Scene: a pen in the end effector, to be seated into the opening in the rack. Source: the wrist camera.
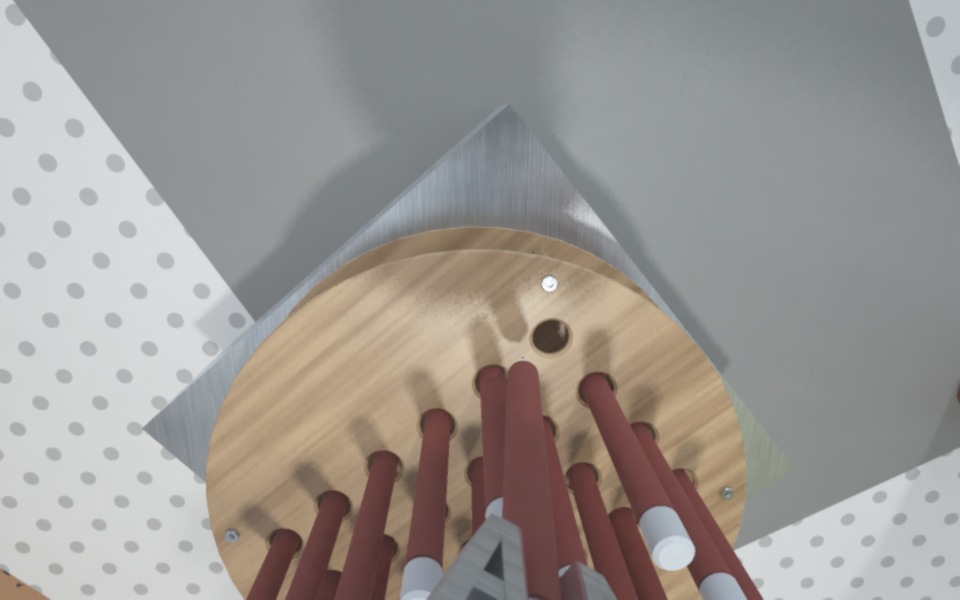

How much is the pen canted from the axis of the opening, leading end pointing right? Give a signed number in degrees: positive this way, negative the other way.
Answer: 3

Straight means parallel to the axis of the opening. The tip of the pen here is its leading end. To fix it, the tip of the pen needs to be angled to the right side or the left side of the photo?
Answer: It needs to be angled to the left side.

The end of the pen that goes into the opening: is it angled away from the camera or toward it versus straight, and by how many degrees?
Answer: Away from the camera, 5°

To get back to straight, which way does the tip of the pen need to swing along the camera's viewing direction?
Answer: Toward the camera

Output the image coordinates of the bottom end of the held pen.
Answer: (522,358)

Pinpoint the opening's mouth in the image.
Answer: (551,338)

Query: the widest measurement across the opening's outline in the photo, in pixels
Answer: 38 px

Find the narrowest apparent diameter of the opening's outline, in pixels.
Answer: 34 px

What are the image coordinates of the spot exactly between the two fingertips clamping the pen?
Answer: (531,563)

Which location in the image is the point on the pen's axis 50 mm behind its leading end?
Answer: (524,433)

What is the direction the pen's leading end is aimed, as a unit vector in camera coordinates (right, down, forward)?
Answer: [0.06, -0.24, 0.97]

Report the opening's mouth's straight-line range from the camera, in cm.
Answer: 18.8 cm

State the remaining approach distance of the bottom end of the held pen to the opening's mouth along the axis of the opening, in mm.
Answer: 9 mm

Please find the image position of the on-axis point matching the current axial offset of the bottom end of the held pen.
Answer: (555,349)

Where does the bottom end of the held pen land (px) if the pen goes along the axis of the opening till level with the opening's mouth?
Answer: (520,347)
